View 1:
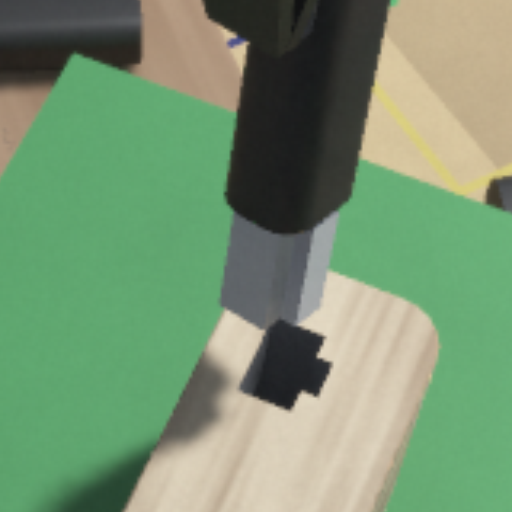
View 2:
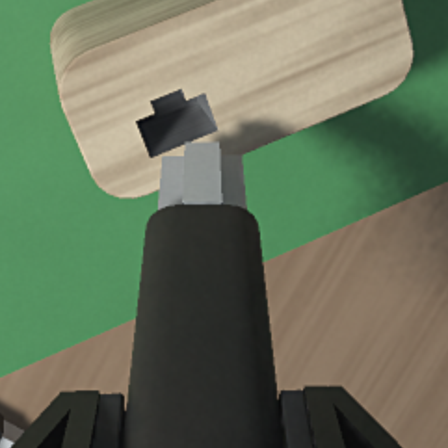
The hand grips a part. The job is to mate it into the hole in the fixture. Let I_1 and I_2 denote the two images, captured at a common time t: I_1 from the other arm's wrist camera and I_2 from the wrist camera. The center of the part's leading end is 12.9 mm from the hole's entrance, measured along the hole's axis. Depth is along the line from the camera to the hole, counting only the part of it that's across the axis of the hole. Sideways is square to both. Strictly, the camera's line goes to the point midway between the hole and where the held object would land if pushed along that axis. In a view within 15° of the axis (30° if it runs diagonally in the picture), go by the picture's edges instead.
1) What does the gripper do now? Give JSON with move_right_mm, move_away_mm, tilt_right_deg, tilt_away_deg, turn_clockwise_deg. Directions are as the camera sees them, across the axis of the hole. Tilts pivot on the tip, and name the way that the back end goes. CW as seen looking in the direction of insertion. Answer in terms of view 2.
{"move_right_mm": 0.4, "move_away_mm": -3.1, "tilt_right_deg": 16, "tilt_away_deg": -2, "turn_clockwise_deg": -17}
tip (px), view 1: (270, 297)
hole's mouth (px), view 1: (282, 363)
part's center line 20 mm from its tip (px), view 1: (294, 161)
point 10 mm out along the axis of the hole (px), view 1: (291, 319)
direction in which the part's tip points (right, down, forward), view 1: [-0.05, 0.75, 0.65]
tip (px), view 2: (202, 173)
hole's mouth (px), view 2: (177, 125)
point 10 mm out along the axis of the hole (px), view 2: (191, 148)
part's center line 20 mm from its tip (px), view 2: (202, 263)
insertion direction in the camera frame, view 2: [-0.23, -0.28, 0.93]
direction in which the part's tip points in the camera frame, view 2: [0.00, -0.44, 0.90]
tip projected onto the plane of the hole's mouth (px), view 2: (184, 142)
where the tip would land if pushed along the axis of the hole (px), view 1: (258, 354)
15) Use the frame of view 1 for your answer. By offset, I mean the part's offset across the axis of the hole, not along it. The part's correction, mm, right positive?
3.0 mm
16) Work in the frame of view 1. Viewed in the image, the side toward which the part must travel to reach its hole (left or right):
Right
